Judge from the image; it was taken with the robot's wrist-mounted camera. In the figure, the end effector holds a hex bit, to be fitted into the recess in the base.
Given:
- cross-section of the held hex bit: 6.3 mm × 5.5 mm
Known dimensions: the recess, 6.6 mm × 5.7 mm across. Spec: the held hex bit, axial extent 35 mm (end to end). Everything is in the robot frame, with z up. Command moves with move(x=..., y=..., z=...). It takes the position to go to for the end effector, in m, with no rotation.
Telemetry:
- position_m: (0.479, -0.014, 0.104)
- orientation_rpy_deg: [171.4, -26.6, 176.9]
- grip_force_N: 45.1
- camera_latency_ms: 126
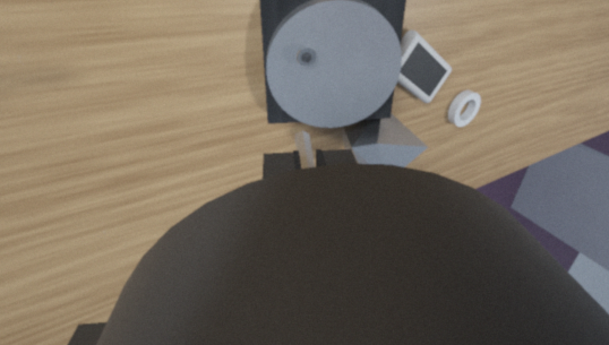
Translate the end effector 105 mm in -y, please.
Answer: move(x=0.479, y=-0.119, z=0.104)
